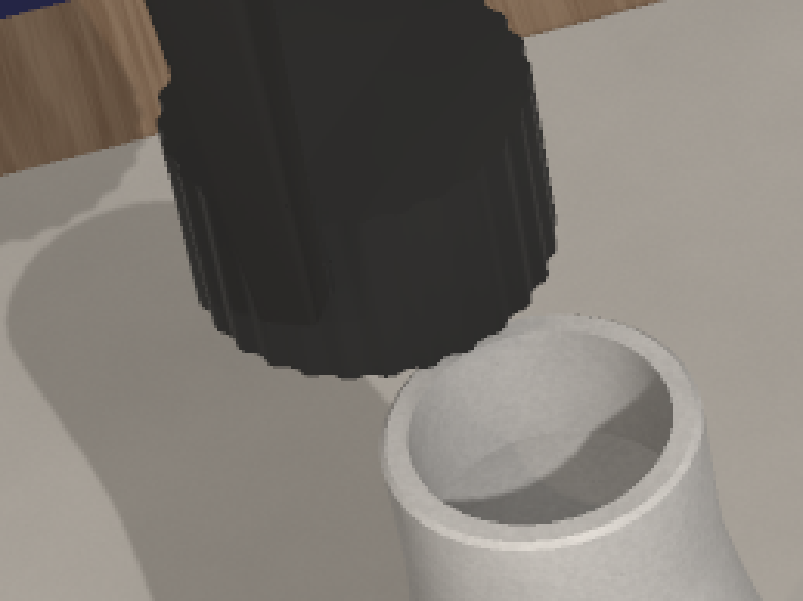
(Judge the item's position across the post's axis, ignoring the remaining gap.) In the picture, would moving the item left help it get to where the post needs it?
No
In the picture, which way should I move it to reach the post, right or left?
right
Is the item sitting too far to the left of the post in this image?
Yes
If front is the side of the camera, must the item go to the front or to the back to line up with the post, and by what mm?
To the front, 25 mm.
